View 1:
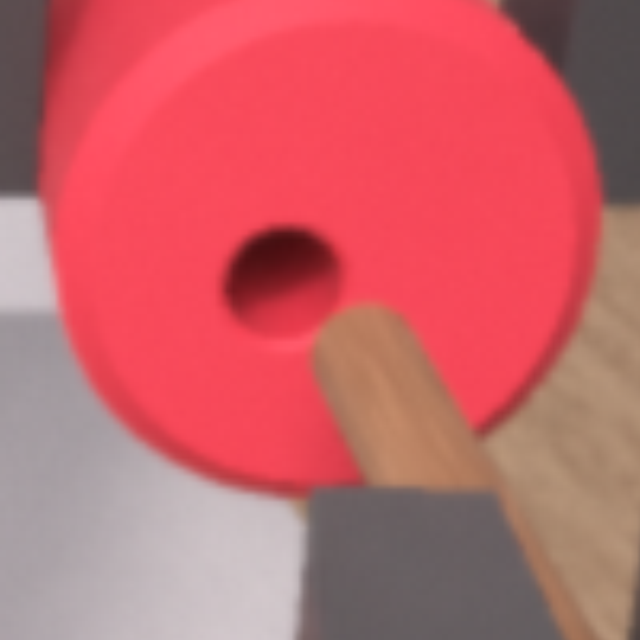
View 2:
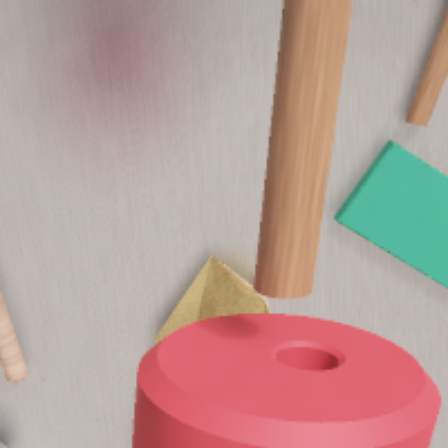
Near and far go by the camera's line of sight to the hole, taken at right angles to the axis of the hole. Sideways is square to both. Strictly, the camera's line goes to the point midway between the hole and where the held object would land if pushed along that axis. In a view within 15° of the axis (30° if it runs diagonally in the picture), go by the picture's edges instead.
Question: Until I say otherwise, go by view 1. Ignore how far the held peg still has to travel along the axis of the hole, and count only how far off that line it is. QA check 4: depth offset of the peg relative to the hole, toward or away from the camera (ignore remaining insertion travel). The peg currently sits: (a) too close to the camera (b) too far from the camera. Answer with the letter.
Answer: b
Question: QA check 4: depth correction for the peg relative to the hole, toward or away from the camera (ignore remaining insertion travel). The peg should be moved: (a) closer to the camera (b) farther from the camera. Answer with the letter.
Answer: a
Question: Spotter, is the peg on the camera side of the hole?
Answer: No
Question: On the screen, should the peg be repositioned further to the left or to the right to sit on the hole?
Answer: It should be repositioned further to the left.
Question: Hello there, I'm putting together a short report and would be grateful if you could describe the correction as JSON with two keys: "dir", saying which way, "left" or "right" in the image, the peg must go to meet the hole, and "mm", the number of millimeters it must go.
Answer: {"dir": "left", "mm": 2.9}
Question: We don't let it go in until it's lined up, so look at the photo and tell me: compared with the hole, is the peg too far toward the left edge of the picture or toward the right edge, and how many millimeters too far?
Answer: Toward the right edge, 2.9 mm
